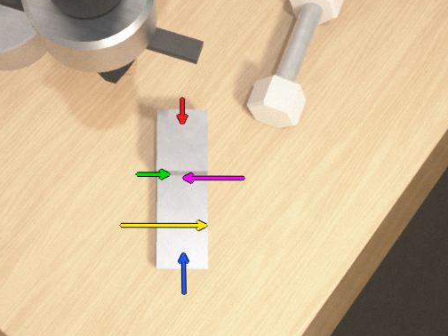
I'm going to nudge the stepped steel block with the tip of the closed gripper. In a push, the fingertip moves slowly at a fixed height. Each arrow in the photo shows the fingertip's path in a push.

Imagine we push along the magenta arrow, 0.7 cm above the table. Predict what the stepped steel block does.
It slides along with almost no turn.
